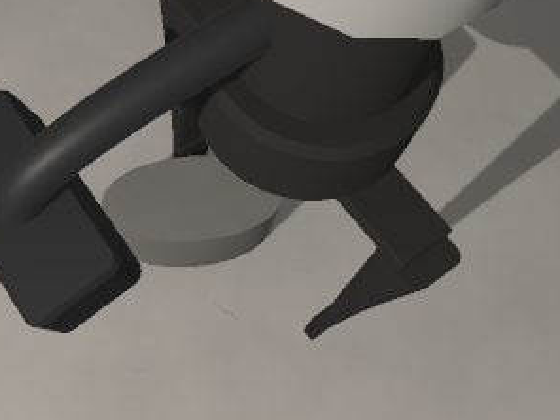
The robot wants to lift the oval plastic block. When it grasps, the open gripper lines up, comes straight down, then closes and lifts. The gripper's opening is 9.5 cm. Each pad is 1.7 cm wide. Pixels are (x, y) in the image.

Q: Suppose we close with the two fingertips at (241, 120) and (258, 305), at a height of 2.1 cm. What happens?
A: It's held firmly, and lifts cleanly.
